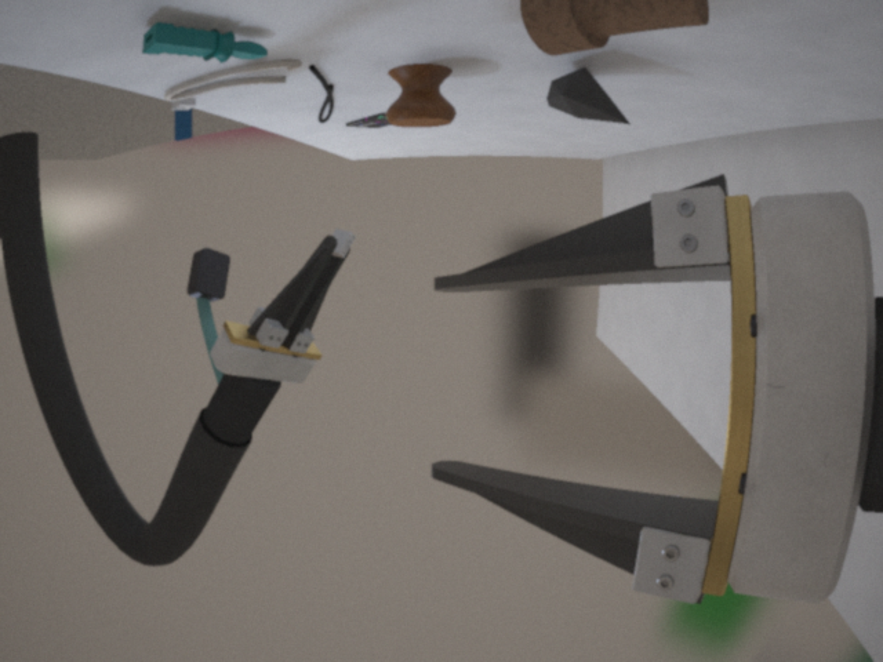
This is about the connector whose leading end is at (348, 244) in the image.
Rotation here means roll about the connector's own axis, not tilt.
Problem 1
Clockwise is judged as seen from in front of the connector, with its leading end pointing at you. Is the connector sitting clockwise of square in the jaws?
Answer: Yes

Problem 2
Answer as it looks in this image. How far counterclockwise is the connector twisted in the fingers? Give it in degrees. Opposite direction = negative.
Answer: -15

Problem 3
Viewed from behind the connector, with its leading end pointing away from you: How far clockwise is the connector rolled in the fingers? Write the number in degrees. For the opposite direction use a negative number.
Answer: -15
